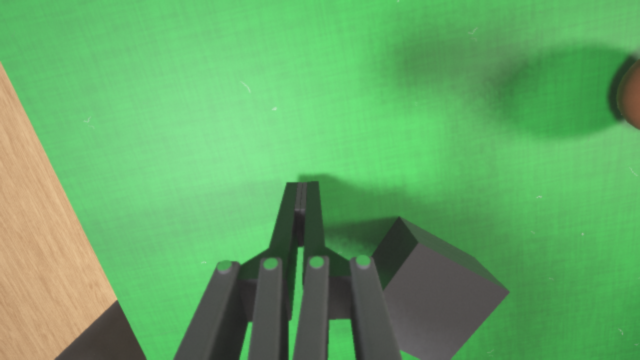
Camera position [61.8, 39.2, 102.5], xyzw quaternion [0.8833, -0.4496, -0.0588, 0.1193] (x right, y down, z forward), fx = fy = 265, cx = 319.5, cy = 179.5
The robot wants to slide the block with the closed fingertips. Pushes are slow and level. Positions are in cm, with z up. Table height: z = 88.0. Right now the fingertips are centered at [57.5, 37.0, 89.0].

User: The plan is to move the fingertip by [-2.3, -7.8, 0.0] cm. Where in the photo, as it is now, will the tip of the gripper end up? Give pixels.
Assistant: [387, 300]

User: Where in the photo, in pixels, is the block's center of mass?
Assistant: [419, 290]

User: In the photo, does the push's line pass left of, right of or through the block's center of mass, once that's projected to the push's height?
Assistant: Left of it

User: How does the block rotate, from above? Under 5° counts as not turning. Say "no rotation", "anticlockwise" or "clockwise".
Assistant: anticlockwise

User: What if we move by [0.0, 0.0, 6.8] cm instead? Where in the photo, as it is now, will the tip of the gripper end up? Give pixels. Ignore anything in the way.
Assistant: [291, 277]

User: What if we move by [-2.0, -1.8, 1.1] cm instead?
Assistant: [309, 254]

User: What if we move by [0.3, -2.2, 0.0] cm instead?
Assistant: [339, 217]
